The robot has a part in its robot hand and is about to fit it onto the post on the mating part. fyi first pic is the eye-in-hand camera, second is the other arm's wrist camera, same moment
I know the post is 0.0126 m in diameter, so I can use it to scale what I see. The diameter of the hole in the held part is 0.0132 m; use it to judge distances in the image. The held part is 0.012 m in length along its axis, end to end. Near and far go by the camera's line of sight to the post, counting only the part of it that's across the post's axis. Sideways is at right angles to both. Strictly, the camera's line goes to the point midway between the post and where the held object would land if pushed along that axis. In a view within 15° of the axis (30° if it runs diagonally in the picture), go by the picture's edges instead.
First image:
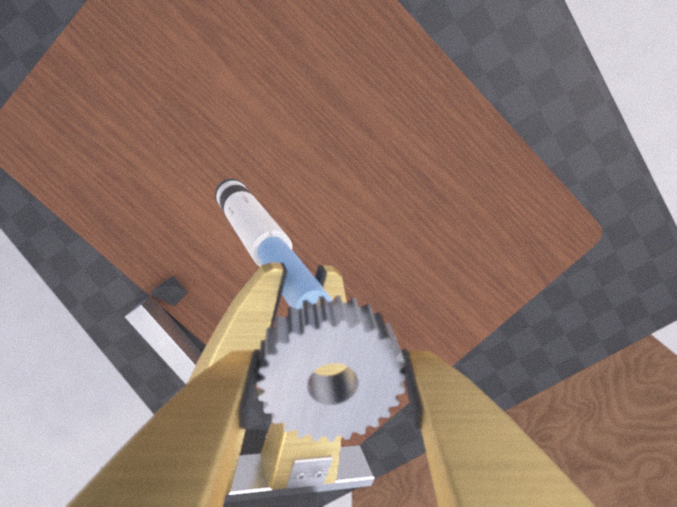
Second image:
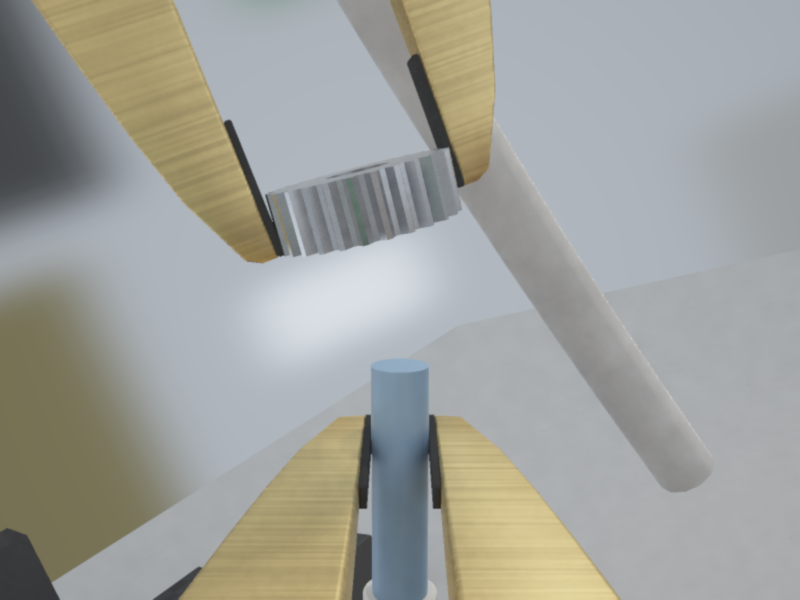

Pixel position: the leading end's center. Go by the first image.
(328, 356)

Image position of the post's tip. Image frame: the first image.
(314, 307)

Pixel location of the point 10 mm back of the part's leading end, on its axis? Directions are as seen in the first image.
(331, 378)

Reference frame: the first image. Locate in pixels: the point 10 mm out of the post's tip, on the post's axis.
(324, 322)

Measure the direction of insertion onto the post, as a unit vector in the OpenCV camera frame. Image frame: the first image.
[-0.36, -0.36, 0.86]

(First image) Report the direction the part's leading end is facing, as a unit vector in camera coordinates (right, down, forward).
[-0.11, -0.43, 0.90]

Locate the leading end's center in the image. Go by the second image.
(372, 229)

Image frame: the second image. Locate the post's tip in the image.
(399, 365)

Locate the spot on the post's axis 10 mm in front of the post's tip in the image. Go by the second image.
(399, 319)

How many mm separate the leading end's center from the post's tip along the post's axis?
29.1 mm

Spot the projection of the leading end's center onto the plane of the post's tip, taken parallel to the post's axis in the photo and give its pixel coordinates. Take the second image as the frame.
(373, 365)

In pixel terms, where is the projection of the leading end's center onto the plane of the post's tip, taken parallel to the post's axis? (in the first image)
(297, 309)

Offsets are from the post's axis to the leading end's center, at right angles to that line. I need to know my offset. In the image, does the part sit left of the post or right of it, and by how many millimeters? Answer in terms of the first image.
Left of it, 4.7 mm

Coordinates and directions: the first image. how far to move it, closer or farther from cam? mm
farther, 3.4 mm

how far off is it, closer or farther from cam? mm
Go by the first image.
closer, 3.4 mm

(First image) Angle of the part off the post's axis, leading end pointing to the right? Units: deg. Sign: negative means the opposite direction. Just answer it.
+14

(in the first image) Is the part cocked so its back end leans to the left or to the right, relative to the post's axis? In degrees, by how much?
14° left
